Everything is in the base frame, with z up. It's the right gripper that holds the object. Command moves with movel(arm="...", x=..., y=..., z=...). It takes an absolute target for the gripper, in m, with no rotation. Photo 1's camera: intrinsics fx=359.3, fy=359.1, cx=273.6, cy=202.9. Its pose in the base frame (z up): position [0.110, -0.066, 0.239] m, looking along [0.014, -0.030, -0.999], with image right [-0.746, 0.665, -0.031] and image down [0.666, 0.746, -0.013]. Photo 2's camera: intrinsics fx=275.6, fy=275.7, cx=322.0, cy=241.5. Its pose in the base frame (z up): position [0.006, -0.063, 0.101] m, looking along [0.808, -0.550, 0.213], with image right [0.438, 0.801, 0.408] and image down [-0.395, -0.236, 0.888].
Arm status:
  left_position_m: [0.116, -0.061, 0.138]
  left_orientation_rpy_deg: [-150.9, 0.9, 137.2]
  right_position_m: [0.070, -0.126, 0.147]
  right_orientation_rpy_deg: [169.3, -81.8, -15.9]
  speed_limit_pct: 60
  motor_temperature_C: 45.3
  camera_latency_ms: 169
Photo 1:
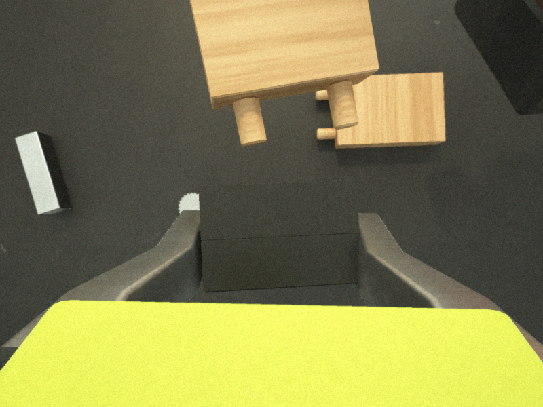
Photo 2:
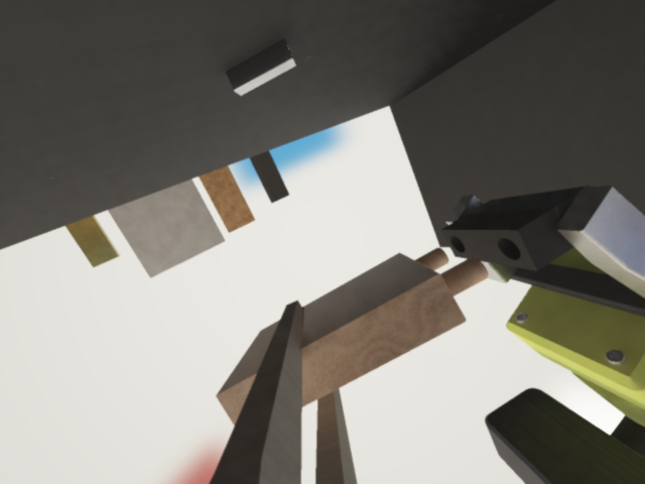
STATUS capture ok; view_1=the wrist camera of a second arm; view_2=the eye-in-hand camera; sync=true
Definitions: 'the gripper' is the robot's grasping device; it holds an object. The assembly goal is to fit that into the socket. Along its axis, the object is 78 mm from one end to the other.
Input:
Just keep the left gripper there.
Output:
movel(arm="left", x=0.116, y=-0.061, z=0.138)

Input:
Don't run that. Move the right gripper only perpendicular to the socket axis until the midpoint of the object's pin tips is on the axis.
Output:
movel(arm="right", x=0.075, y=-0.130, z=0.151)
